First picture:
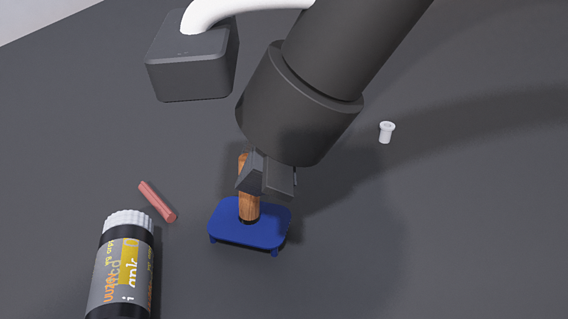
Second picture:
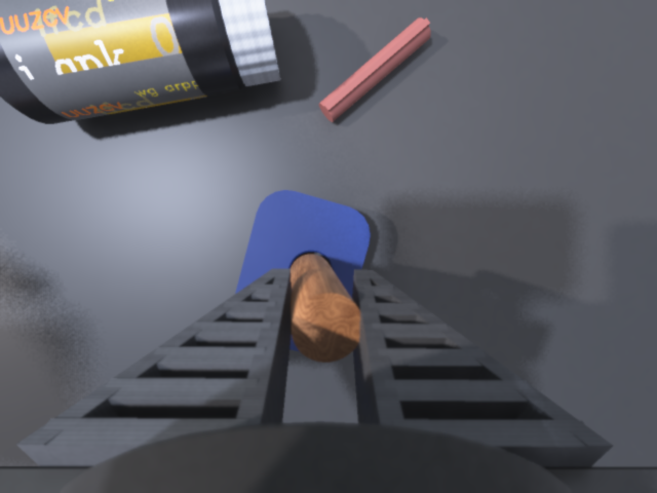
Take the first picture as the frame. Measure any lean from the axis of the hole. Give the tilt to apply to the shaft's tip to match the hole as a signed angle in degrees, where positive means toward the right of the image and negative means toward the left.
+3°
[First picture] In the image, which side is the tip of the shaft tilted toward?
Left
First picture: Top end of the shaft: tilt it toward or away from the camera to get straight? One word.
toward
